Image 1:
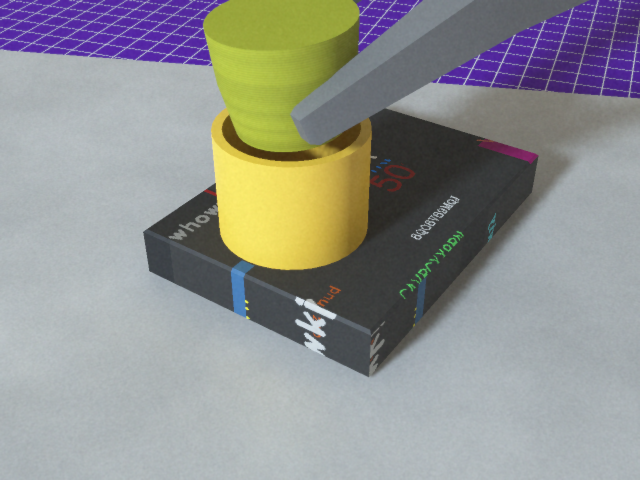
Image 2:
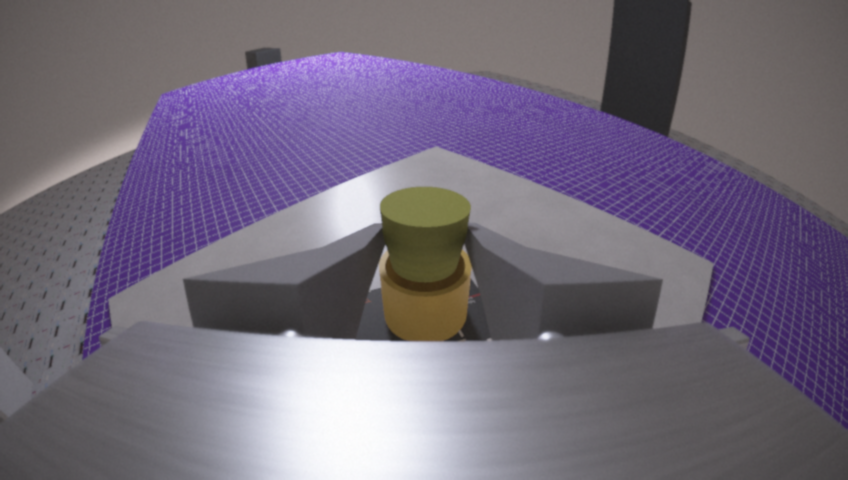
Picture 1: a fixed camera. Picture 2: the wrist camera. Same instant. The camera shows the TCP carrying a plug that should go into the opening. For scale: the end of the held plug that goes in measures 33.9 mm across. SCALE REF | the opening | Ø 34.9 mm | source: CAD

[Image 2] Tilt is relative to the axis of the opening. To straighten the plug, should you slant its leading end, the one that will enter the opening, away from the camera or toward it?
away

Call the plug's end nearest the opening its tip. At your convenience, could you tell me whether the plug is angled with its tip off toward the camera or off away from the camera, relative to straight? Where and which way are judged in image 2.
Toward
